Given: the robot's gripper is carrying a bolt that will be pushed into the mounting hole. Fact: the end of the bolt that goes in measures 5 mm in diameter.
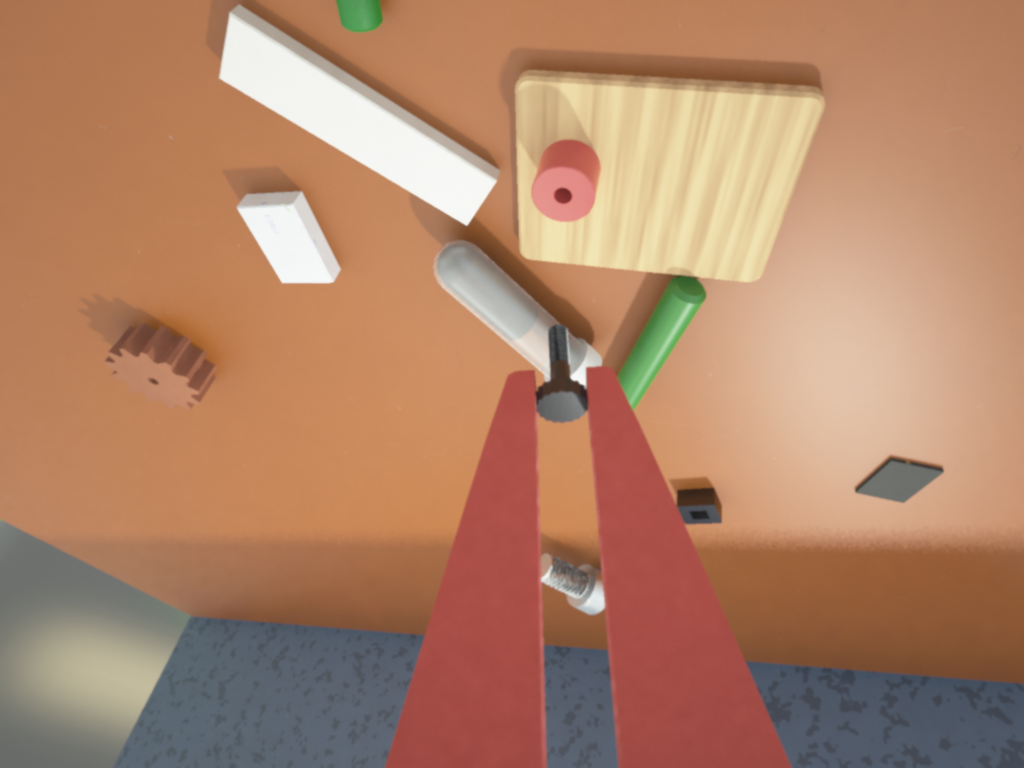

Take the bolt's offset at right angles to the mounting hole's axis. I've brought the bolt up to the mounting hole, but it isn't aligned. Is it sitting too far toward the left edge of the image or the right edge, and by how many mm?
The right edge, 6.9 mm

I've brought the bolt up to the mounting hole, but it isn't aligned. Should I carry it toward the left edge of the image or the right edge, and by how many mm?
The left edge, 6.9 mm

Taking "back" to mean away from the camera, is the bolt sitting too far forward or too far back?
too far back

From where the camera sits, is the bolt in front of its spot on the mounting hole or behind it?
behind

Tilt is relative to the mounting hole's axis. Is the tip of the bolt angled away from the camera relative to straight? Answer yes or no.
yes

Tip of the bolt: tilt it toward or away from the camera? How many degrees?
Toward, 2°

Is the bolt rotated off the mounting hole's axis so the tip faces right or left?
left
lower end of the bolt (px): [557, 330]
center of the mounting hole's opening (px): [562, 195]
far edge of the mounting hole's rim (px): [561, 203]
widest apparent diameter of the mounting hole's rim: 19 px
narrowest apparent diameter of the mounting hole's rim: 16 px
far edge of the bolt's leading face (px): [556, 337]
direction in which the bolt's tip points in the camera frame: [0.01, -0.78, 0.63]
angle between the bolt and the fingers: 0°

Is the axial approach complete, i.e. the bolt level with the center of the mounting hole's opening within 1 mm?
no
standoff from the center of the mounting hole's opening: 53.9 mm
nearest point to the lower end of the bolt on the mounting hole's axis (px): [531, 321]
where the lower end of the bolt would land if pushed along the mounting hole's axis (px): [584, 204]
